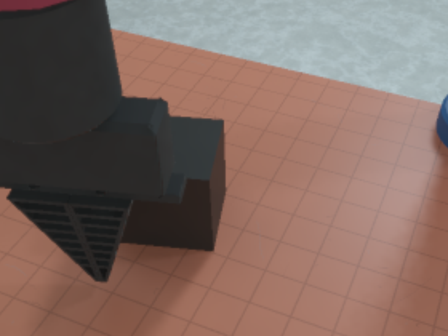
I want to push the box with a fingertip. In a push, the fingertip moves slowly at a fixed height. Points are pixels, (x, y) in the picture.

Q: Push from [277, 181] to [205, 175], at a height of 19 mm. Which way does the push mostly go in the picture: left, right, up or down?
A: left

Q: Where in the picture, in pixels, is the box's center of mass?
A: [171, 182]

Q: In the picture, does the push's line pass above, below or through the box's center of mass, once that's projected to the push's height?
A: Above it

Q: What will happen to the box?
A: It slides, and turns counterclockwise by about 25° (seen from above).
